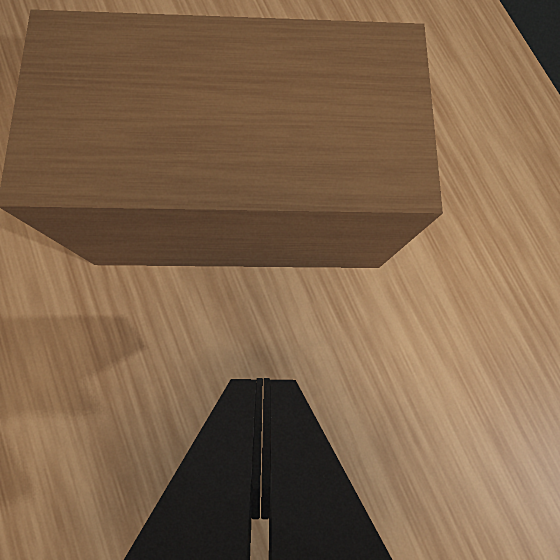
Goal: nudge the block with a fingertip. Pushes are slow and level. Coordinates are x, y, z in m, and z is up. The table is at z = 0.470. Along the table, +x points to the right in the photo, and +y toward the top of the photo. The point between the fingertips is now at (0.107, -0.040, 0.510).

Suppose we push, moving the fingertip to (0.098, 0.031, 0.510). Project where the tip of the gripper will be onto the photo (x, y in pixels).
(235, 146)

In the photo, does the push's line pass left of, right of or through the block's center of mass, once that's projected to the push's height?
Through it

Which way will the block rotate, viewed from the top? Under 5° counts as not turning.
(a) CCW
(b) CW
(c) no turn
c
